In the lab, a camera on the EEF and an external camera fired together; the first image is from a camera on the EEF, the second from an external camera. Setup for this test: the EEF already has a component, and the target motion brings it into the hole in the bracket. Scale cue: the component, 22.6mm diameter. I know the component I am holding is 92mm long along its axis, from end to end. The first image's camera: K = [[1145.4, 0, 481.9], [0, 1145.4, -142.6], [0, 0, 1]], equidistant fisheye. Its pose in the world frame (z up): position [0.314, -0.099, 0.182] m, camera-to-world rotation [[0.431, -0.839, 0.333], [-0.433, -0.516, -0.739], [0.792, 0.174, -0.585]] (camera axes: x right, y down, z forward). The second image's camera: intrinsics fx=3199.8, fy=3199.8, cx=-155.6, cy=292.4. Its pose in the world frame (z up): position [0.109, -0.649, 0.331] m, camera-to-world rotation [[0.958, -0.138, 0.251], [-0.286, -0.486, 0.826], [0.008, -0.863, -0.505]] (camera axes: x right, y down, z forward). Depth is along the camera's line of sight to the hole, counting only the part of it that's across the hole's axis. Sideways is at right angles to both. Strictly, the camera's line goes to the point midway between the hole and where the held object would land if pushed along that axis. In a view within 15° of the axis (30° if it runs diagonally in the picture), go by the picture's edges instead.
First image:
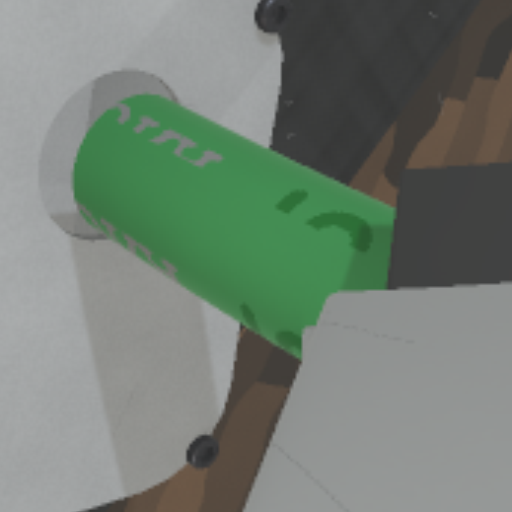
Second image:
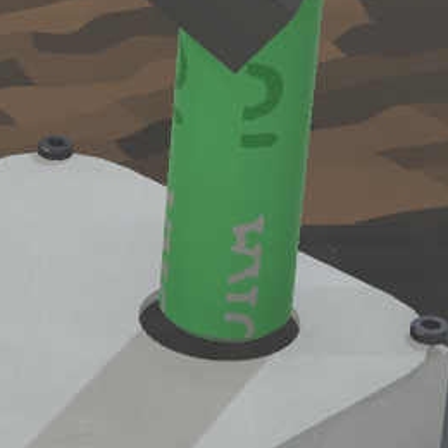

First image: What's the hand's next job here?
It's lined up and straight, so guide it straight in.
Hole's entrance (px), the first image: (115, 156)
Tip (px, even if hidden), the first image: (126, 160)
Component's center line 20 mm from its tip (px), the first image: (213, 210)
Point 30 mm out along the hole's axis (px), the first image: (247, 235)
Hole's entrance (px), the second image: (219, 318)
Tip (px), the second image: (224, 314)
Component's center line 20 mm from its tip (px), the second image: (233, 211)
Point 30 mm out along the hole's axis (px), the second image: (231, 163)
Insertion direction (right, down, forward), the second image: [-0.01, 0.86, 0.50]
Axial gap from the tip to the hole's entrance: 1.5 mm
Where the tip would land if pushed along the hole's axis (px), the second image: (223, 321)
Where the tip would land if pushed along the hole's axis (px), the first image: (121, 157)
